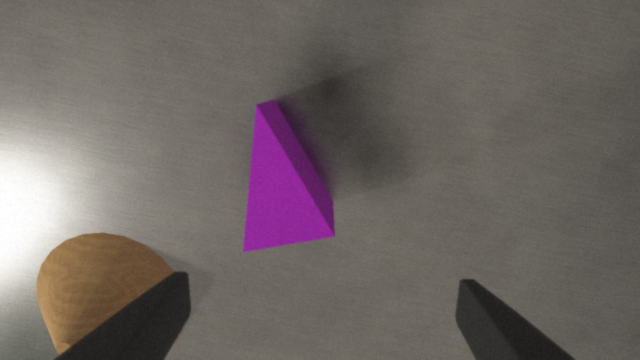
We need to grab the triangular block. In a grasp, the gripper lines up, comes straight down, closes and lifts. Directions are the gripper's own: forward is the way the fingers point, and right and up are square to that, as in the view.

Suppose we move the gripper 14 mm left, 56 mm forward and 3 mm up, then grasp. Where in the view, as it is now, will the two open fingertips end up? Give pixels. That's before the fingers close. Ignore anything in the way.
(203, 215) and (381, 219)

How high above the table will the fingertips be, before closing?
14 mm

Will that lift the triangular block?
Yes.
